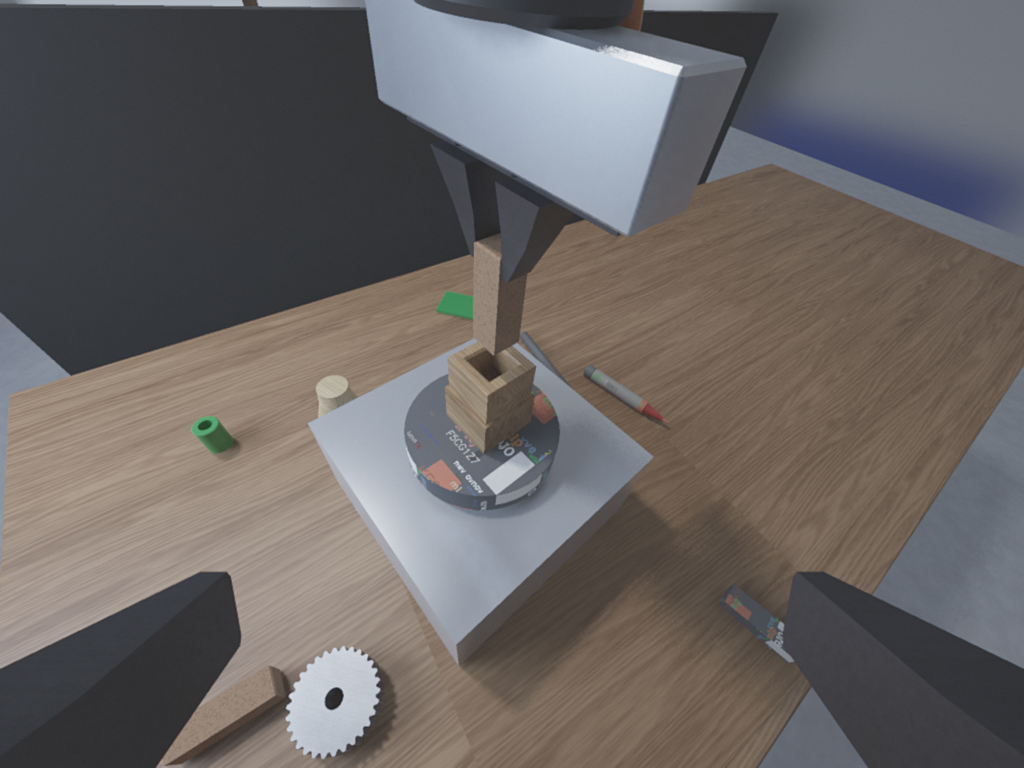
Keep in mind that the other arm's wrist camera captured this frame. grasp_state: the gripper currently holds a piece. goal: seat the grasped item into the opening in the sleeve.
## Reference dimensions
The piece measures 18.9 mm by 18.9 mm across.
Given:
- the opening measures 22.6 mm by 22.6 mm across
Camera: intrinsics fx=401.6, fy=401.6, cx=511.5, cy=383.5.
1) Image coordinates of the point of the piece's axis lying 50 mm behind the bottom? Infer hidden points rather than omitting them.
x=501, y=265
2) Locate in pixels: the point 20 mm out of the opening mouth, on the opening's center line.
x=493, y=337
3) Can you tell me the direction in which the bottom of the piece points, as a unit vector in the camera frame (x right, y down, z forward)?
[-0.08, 0.66, 0.75]
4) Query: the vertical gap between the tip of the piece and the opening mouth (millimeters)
17.9 mm
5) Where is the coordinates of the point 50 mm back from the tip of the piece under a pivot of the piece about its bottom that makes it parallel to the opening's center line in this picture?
x=501, y=265
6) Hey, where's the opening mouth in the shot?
x=492, y=361
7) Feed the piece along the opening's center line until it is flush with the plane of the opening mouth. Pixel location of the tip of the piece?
x=494, y=362
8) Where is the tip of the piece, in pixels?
x=495, y=340
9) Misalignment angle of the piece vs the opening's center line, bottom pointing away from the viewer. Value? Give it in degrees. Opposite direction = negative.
-0.2
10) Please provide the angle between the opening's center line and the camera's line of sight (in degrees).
44.2°
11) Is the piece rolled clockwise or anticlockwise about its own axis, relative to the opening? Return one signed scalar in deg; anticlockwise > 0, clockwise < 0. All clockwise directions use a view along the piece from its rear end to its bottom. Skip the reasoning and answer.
0.0
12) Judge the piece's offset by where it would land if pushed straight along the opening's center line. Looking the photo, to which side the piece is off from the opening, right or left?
Right
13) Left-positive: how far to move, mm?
1.5 mm
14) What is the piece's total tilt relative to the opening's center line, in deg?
0.2°
